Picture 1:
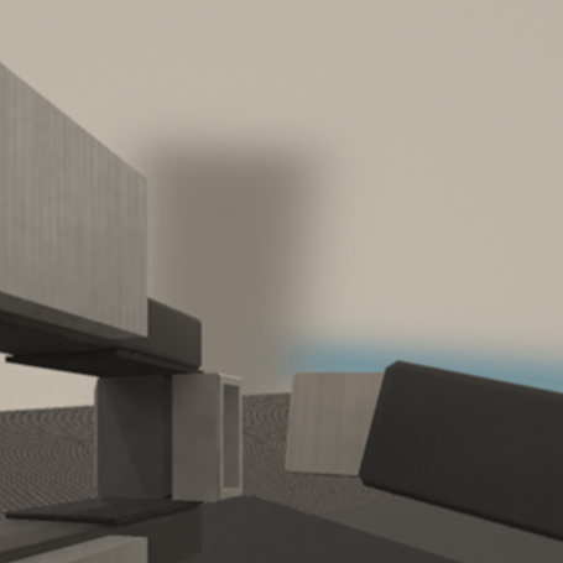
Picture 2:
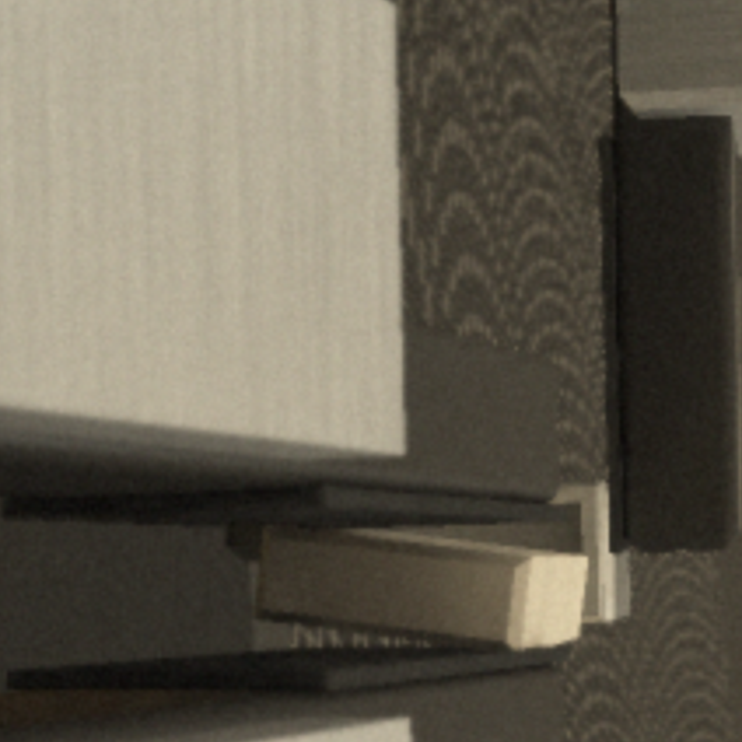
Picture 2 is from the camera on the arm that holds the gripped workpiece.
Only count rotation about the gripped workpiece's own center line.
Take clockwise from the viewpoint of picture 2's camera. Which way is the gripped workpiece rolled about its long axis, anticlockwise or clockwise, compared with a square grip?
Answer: clockwise
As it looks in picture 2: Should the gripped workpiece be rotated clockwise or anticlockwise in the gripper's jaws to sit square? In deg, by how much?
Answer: 8° anticlockwise
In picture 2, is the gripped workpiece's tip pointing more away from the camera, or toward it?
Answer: away
